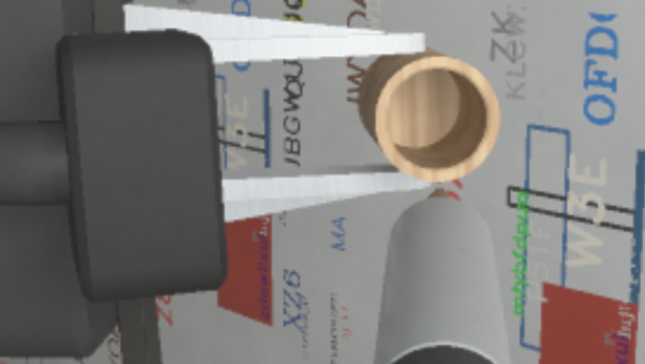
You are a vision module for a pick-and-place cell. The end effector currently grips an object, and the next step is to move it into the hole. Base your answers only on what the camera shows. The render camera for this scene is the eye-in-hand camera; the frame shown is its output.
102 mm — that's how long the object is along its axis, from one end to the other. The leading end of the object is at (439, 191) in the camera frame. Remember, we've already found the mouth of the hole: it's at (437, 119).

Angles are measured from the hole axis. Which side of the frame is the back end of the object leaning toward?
Left
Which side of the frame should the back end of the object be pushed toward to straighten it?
Right
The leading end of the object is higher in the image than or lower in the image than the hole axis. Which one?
lower
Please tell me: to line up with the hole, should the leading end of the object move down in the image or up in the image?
up
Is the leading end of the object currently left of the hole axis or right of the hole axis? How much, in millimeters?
1.7 mm left
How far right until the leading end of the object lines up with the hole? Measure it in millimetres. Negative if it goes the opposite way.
+1.7
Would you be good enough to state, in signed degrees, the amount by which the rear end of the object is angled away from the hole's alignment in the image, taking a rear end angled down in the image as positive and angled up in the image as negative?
+4°
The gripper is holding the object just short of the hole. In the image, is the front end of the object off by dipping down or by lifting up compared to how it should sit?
up
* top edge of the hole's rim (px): (437, 69)
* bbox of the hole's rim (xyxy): [387, 69, 487, 169]
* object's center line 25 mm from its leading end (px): (440, 231)
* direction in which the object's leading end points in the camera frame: [0.00, -0.17, 0.99]
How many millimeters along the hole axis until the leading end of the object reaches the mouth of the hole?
Hard to tell when looking along the axis: roughly 7 to 31 mm. A side view would settle it.
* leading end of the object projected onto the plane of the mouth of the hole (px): (429, 180)
